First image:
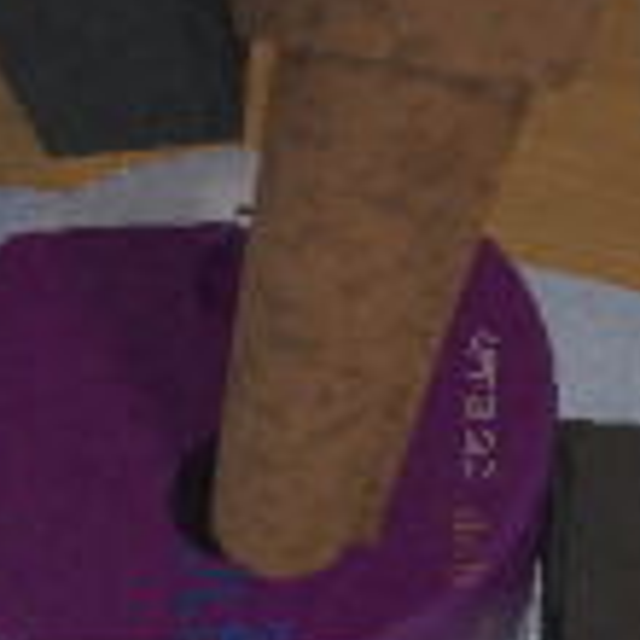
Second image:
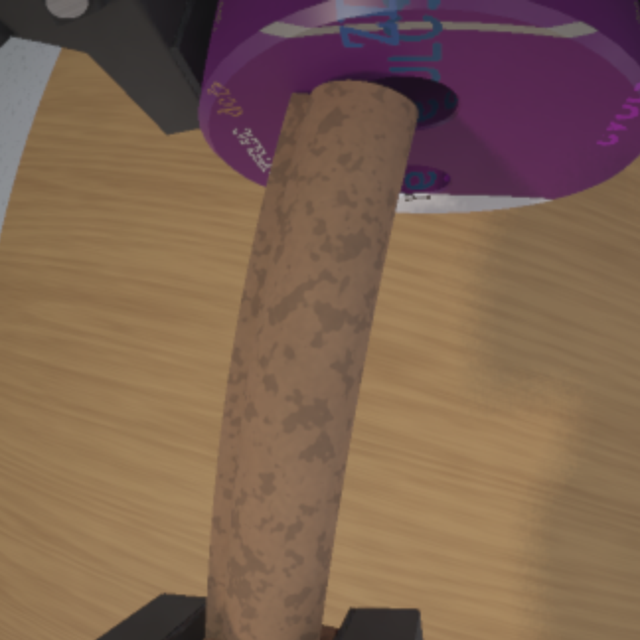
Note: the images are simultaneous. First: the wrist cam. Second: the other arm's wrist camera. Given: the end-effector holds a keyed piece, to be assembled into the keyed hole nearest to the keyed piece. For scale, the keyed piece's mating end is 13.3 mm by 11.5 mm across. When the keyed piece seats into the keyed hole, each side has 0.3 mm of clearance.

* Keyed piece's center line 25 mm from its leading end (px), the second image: [312, 332]
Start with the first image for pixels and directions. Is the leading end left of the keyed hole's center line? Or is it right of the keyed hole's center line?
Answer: Right
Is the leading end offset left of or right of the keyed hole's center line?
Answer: Right
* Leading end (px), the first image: [282, 516]
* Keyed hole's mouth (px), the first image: [239, 492]
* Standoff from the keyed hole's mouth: 1.7 mm
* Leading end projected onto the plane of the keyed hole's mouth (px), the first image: [284, 525]
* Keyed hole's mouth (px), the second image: [403, 106]
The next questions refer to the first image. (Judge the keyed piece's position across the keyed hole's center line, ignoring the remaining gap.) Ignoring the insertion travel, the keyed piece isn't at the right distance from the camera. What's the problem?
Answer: It's too close to the camera.
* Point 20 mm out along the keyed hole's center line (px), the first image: [203, 374]
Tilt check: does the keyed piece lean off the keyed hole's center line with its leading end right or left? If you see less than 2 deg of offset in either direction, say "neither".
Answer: Left
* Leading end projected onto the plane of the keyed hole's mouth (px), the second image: [364, 93]
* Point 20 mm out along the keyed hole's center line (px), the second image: [401, 272]
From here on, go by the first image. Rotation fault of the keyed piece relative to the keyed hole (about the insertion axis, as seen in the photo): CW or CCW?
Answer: CW
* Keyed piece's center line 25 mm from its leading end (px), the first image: [319, 347]
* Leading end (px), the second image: [364, 106]
